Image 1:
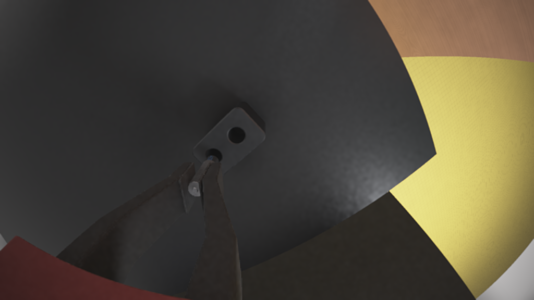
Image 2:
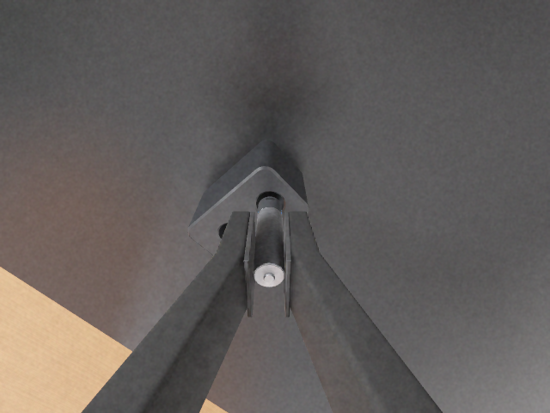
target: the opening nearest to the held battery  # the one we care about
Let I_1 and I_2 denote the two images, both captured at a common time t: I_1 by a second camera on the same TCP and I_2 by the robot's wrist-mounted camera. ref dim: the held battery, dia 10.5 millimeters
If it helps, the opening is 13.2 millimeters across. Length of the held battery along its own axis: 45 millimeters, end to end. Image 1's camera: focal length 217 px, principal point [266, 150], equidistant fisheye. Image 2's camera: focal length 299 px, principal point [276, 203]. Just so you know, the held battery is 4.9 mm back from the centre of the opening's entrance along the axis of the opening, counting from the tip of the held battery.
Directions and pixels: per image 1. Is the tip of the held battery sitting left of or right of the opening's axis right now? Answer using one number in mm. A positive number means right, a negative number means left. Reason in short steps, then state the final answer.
Tip at [212, 161], opening at [213, 156]
Gap along the axis ≈ 4.9 mm
Pushed straight in, it lands at [213, 159]
Its miss has a component of 0.0 px right
Scale that way ≈ 1.2 px/mm
Offset = 0.0 / 1.2 = 0.0 mm
Answer: 0.0
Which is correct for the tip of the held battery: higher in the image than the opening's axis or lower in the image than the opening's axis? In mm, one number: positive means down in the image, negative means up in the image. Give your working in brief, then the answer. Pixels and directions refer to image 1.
Tip at [212, 161], opening at [213, 156]
Gap along the axis ≈ 4.9 mm
Pushed straight in, it lands at [213, 159]
Its miss has a component of 2.4 px down in the image
Scale that way ≈ 1.16 px/mm
Offset = 2.4 / 1.16 = 2.1 mm
Answer: 2.1
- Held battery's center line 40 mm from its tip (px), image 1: [197, 186]
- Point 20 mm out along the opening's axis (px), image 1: [207, 166]
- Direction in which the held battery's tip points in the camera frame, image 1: [0.01, -0.34, 0.94]
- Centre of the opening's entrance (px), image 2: [270, 204]
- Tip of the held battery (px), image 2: [269, 206]
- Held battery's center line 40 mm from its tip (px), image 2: [269, 267]
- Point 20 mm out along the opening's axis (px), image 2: [269, 229]
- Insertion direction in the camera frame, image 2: [0.00, -0.51, 0.86]
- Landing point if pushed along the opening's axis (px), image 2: [269, 200]
